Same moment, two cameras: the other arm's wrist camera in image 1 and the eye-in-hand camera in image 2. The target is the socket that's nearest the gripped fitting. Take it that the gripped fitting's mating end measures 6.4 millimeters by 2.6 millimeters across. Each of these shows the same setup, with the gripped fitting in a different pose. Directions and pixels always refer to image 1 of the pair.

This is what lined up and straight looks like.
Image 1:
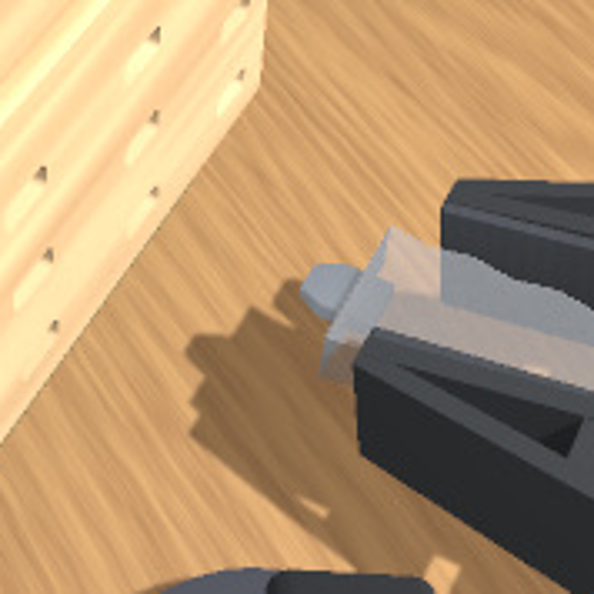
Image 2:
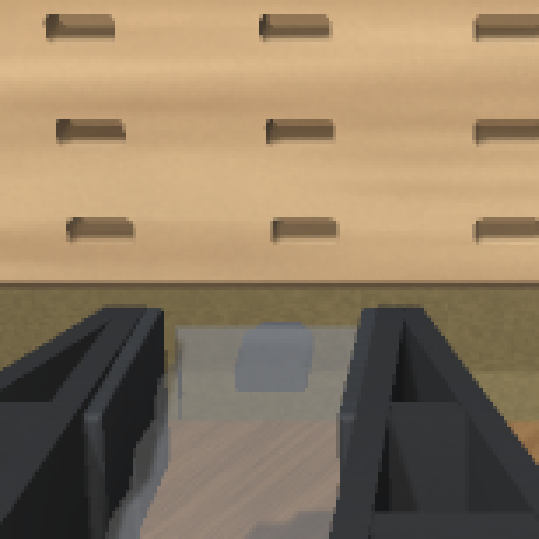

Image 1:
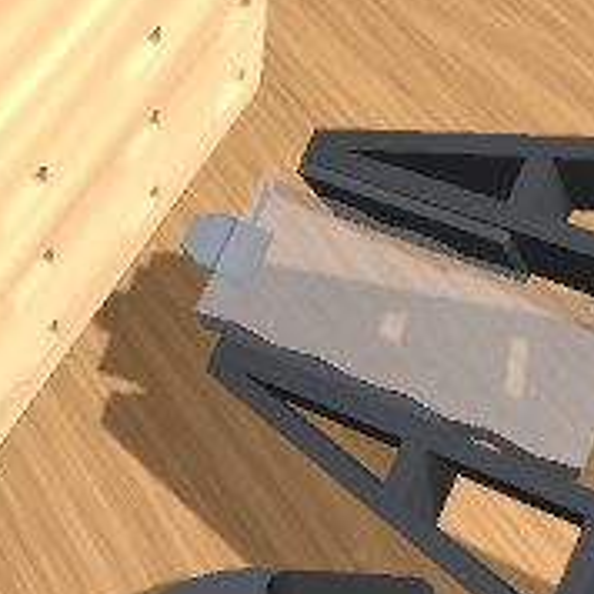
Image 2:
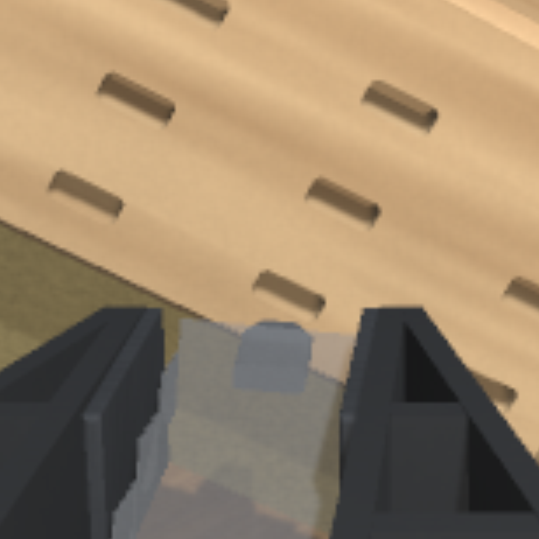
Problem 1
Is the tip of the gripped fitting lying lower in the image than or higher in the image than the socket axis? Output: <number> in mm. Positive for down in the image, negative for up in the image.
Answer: 0.1
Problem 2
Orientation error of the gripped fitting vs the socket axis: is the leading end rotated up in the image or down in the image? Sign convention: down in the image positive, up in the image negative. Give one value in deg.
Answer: 0
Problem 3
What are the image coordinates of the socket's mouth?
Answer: (142, 211)
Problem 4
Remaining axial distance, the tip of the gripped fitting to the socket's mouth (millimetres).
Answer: 5.5 mm
